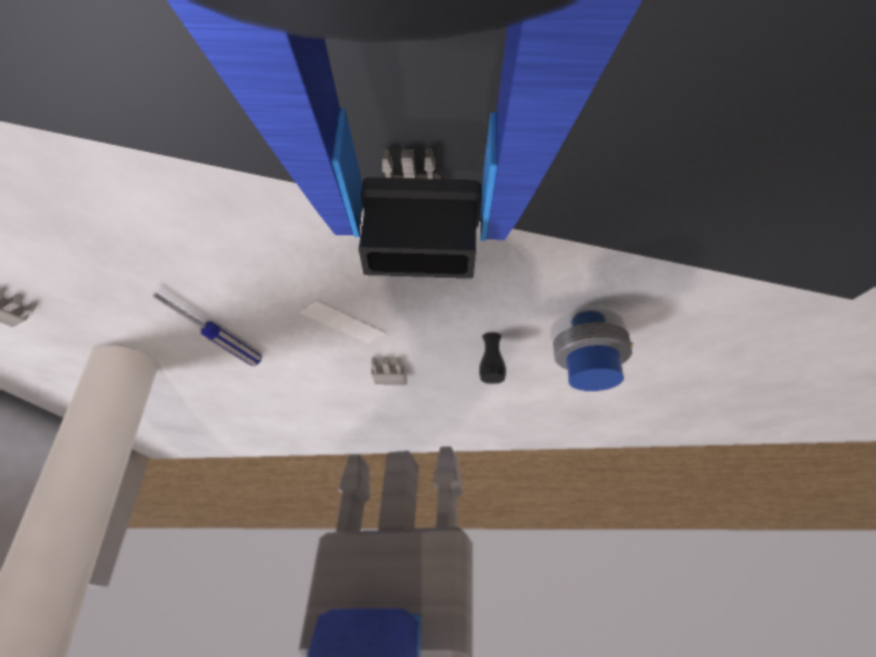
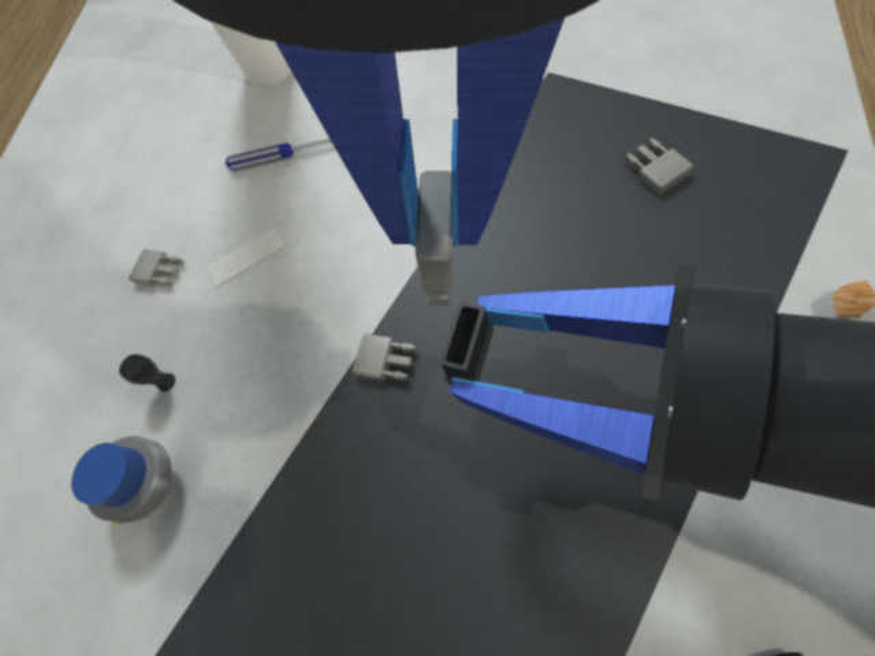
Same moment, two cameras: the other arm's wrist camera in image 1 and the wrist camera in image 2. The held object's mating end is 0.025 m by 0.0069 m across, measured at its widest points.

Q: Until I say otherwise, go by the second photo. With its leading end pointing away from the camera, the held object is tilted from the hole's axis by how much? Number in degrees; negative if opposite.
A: 5
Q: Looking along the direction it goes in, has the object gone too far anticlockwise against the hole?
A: Yes
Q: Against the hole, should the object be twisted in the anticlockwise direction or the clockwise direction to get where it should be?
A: clockwise
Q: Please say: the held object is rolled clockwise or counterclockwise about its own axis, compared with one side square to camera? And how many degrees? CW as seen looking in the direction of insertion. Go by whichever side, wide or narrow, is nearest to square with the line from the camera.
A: 6 degrees clockwise
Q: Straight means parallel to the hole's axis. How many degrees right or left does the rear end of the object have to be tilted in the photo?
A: 8° left.
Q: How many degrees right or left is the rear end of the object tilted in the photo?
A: 8° right.
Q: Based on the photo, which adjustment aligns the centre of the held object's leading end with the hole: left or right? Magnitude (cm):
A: 0.01 cm left
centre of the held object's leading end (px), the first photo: x=403, y=457
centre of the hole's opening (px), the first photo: x=417, y=263
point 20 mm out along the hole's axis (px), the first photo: x=412, y=328
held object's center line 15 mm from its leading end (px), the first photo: x=396, y=529
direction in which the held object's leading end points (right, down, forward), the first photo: [0.05, -0.77, 0.64]
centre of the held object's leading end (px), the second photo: x=440, y=274
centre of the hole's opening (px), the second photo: x=462, y=334
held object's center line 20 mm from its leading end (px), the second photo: x=437, y=243
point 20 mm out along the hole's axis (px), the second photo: x=455, y=314
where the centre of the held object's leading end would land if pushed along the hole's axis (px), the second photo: x=463, y=334
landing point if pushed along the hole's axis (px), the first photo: x=417, y=263
